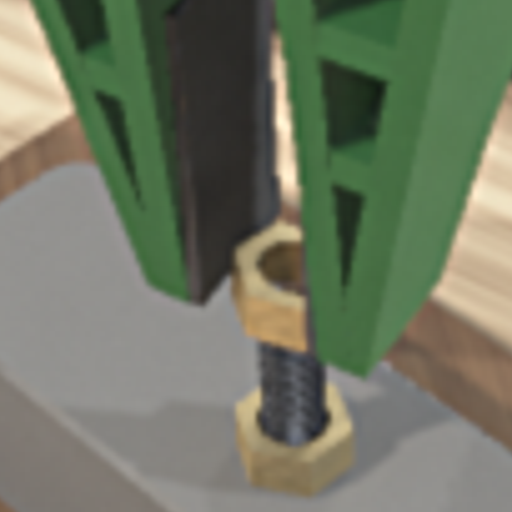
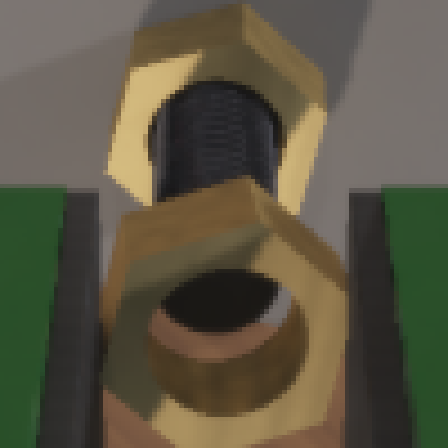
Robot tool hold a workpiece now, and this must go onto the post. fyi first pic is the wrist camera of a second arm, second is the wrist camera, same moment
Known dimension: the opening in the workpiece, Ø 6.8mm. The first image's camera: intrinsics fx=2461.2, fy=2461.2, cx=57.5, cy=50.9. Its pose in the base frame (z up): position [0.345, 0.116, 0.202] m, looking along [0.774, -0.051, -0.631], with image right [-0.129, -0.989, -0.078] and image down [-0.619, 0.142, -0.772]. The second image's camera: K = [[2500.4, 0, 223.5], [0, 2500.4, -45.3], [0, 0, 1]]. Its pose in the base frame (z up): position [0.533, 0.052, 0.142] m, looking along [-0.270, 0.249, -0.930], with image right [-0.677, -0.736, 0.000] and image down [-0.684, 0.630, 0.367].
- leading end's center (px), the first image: [290, 308]
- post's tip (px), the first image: [290, 313]
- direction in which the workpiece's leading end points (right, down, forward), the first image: [-0.04, 0.77, 0.64]
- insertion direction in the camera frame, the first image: [0.08, 0.77, 0.63]
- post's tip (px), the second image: [215, 278]
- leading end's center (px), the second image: [215, 289]
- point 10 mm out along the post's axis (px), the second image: [214, 401]
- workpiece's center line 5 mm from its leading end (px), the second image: [227, 342]
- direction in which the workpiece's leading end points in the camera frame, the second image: [-0.10, -0.30, 0.95]
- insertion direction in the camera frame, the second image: [0.00, -0.37, 0.93]
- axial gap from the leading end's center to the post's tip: 1 mm
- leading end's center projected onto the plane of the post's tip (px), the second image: [215, 281]
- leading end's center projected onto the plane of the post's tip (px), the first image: [290, 314]

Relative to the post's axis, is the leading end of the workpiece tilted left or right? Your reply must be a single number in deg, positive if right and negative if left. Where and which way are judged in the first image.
-6.9

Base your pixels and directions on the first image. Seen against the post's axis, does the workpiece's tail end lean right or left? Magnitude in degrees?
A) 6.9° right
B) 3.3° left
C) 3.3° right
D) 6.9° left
A
